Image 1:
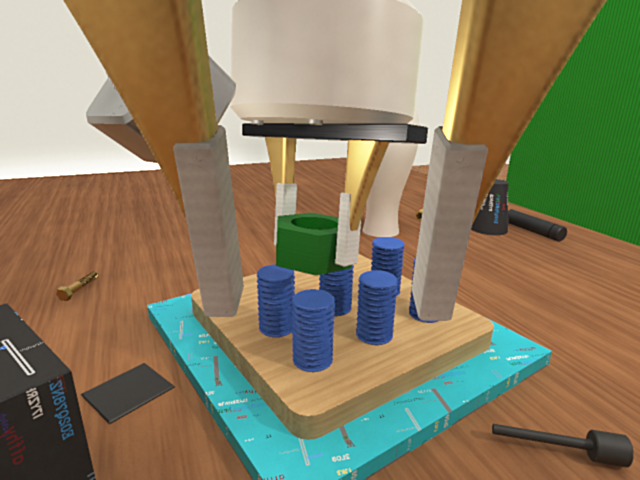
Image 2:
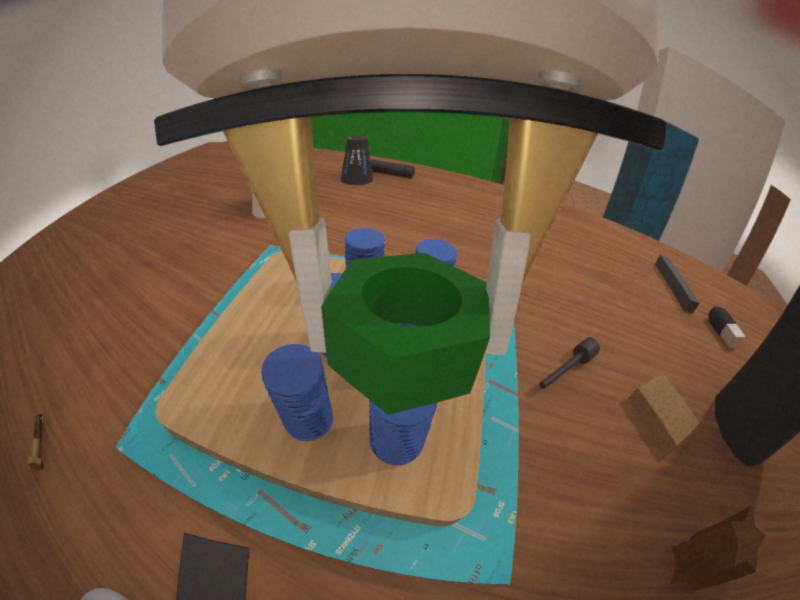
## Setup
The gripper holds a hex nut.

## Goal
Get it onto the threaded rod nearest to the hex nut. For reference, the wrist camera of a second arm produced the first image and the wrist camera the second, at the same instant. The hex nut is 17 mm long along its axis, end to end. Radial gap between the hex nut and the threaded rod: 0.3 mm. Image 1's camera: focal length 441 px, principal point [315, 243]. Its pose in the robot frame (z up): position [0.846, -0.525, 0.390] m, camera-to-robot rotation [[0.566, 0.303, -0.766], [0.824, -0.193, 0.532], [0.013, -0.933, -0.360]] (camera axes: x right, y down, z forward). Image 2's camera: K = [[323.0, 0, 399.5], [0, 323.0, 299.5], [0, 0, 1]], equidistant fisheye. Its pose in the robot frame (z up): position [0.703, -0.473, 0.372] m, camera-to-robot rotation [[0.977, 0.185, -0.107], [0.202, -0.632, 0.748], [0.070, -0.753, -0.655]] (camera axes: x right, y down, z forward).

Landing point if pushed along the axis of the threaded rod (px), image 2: [399, 393]
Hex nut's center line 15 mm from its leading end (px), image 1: [314, 227]
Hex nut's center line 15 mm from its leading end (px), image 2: [411, 301]
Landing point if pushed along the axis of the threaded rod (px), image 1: [311, 297]
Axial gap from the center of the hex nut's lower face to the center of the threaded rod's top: 18.4 mm
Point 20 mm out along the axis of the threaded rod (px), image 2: [410, 348]

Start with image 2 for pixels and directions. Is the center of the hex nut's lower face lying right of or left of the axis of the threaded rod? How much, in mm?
Left, 1.2 mm

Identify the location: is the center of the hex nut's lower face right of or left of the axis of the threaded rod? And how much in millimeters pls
Left, 1.2 mm
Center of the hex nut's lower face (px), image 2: [405, 351]
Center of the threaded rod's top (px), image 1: [313, 298]
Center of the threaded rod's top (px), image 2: [403, 393]

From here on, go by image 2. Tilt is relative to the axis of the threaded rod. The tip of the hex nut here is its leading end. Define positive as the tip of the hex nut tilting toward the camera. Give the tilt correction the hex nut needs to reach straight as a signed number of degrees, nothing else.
-4.5
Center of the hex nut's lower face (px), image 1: [312, 260]
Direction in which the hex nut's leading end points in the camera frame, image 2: [-0.07, 0.80, 0.59]
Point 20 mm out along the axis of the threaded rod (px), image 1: [313, 257]

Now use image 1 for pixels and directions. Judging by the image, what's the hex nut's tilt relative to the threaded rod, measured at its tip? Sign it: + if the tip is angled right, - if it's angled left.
-3.1°

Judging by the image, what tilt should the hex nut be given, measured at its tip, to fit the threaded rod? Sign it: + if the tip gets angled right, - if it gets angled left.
3.1°
